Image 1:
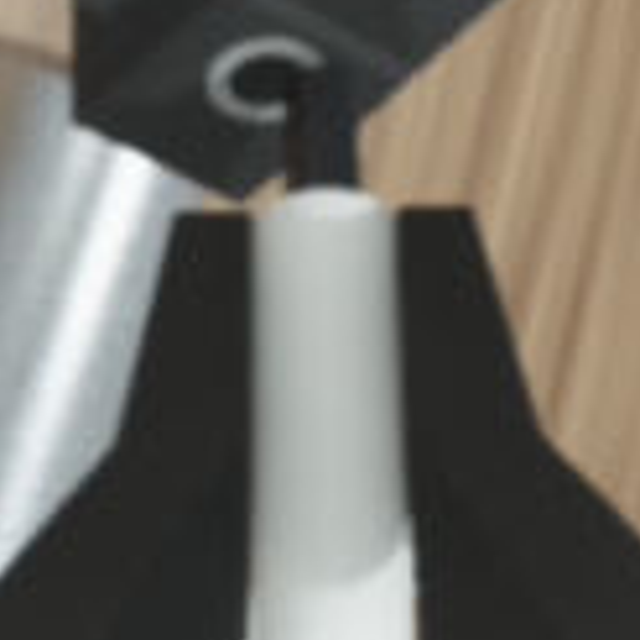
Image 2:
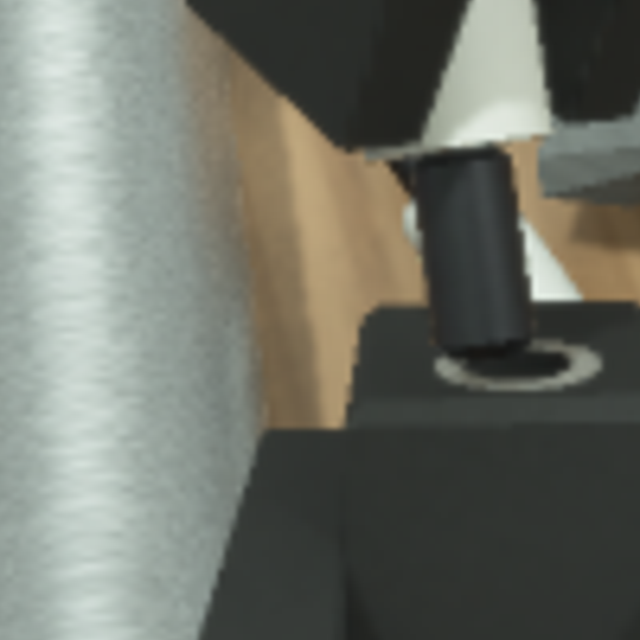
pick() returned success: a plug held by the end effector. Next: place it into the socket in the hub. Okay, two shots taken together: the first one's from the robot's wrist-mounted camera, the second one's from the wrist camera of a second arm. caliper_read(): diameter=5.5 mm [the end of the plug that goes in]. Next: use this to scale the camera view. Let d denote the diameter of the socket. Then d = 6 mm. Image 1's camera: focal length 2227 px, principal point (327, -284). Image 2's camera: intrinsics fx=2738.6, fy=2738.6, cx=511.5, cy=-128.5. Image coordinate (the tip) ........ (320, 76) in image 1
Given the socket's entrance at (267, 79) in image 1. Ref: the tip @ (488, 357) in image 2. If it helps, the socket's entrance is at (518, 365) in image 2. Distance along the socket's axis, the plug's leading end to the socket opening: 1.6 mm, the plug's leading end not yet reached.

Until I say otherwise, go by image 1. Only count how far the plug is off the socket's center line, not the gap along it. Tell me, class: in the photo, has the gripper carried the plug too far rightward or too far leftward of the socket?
It has carried it too far rightward.
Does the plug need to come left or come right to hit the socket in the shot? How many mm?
Left, 3.9 mm
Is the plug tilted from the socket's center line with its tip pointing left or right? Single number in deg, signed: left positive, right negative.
-4
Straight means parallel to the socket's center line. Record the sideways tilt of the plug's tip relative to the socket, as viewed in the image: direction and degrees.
Right, 4°
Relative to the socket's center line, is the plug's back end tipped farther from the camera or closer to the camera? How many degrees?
farther, 15°
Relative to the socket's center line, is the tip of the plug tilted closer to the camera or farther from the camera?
closer
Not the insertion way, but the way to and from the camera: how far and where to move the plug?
1.7 mm farther from the camera
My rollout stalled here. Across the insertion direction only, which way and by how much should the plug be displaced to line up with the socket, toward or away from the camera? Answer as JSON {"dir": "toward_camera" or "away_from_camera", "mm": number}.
{"dir": "away_from_camera", "mm": 1.7}
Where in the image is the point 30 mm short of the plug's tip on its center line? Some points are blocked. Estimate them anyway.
(329, 497)
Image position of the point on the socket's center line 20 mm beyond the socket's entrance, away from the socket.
(287, 309)
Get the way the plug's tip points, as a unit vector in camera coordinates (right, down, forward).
[-0.02, -0.82, 0.57]
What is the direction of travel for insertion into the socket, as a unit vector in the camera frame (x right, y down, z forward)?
[-0.09, -0.64, 0.76]
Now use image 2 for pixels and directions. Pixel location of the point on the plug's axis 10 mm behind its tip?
(461, 167)
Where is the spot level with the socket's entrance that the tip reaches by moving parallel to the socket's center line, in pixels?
(489, 387)
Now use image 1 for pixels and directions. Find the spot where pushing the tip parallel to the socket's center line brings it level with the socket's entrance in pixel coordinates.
(318, 59)
